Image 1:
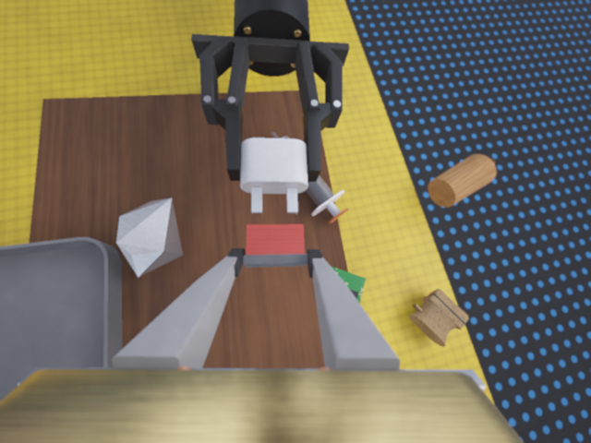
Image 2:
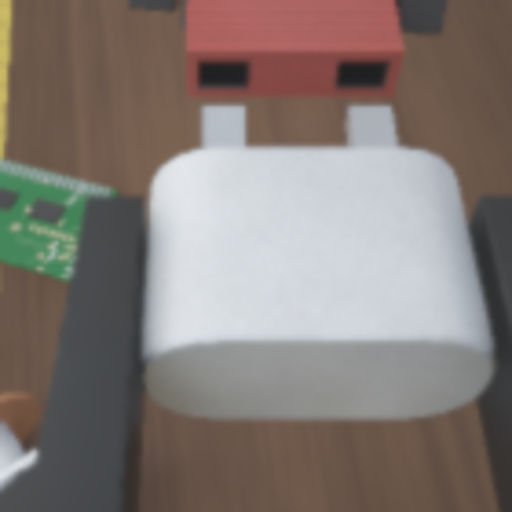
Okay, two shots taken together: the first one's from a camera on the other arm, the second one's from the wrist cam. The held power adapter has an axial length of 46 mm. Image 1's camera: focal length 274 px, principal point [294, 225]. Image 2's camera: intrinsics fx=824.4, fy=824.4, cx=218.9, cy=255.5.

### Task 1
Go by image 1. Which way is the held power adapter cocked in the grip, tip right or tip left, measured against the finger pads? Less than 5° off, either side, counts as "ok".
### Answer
ok

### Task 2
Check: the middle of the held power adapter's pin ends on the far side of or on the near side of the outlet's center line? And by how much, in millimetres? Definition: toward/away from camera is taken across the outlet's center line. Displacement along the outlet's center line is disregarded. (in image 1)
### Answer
0 mm
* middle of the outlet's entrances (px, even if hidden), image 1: [275, 226]
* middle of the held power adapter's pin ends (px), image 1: [274, 213]
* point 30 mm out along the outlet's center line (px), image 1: [274, 181]
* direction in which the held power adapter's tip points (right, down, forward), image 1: [0.03, 0.97, -0.25]
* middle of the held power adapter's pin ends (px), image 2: [295, 112]
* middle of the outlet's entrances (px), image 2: [292, 75]
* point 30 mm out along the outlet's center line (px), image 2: [304, 223]
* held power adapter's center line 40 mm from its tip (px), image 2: [313, 340]
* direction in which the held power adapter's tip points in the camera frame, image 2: [0.00, -0.81, 0.58]
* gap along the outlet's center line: 8 mm
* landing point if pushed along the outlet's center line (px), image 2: [292, 75]
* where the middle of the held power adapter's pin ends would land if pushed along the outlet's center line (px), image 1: [275, 226]

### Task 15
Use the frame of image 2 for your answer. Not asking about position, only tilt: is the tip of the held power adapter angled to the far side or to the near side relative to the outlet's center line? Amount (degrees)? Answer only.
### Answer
0°
